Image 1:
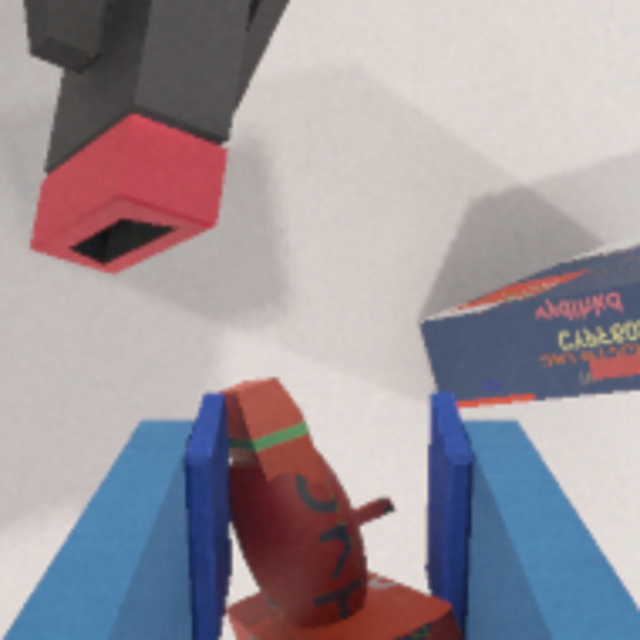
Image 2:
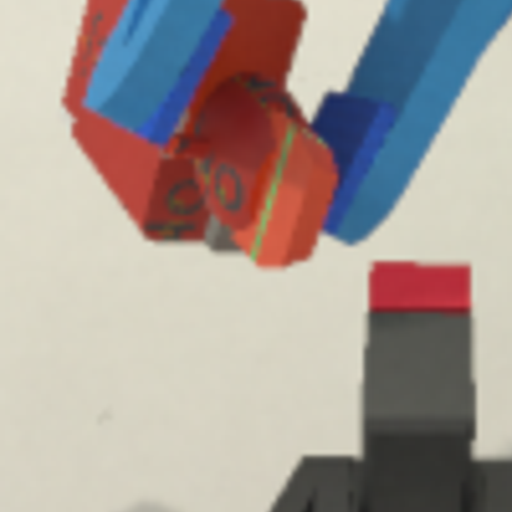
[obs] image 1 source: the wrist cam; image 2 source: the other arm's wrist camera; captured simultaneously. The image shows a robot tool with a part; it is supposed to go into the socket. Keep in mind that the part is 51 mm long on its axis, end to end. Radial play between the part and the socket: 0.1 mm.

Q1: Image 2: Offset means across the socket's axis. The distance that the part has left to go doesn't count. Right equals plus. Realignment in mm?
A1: 12 mm
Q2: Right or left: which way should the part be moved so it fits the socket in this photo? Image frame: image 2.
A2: right
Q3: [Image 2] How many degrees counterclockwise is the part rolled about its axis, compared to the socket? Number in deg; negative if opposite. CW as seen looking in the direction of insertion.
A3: 18.7
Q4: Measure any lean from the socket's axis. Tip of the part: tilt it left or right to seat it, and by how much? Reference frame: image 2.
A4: Left by 31.7°
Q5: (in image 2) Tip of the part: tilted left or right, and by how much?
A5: Right by 31.7°
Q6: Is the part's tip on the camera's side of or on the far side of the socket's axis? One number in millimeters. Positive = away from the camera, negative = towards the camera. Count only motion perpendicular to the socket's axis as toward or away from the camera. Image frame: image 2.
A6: -7
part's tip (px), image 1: (242, 385)
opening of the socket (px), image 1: (116, 241)
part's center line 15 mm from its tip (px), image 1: (299, 539)
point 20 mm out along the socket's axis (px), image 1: (80, 452)
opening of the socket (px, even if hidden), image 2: (419, 348)
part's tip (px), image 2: (311, 218)
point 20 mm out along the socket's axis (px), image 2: (421, 236)
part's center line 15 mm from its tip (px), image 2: (248, 150)
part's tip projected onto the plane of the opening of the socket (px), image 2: (302, 286)
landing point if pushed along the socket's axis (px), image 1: (259, 258)
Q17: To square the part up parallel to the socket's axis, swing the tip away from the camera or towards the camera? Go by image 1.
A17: away
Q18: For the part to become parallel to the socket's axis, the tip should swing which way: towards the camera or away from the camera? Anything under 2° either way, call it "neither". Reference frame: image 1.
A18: away
